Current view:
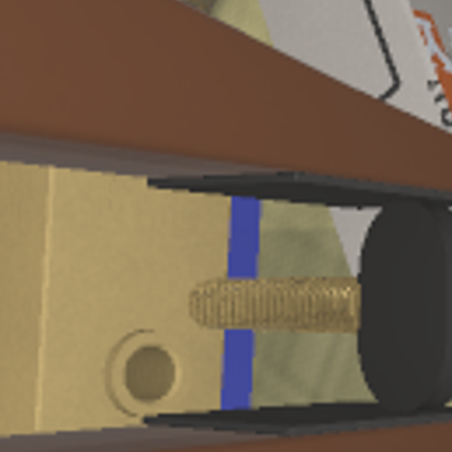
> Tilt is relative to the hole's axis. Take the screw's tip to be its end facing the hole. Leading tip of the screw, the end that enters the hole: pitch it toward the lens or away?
Toward the lens
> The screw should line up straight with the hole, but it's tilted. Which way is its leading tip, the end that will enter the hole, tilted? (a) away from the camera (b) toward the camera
a
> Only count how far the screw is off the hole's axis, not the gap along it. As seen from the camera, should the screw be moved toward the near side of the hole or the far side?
far
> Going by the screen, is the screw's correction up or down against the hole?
The correction is down on the screen.
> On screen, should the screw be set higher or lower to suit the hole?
lower
